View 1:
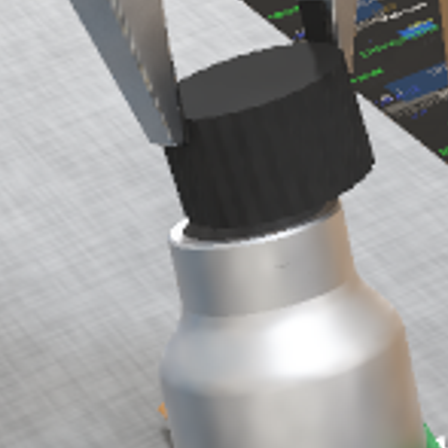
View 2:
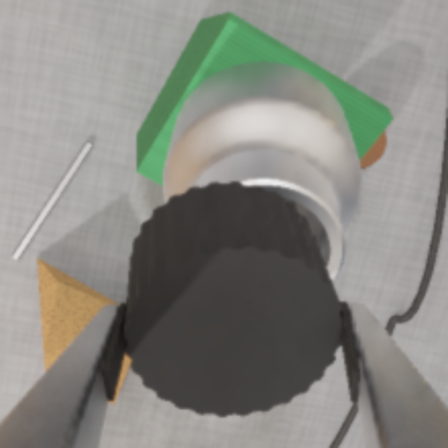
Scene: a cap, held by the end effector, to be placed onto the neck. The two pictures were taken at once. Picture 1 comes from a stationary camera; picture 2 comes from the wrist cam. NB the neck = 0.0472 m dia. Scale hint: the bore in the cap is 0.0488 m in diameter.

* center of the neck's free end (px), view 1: [254, 216]
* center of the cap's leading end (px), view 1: [280, 186]
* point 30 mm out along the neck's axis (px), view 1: [231, 108]
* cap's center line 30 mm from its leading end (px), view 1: [248, 82]
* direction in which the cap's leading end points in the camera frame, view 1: [0.26, 0.92, 0.27]
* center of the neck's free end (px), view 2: [262, 252]
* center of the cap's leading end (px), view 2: [224, 263]
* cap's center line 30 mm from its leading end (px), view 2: [234, 336]
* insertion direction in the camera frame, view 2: [0.07, -0.48, 0.87]
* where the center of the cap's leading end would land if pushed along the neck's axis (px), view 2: [224, 253]
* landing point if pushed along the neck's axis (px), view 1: [283, 203]
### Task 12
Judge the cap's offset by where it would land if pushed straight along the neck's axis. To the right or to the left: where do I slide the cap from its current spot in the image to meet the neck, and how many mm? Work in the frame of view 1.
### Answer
To the left, 8 mm
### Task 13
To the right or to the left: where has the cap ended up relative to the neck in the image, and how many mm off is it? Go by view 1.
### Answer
To the right, 8 mm
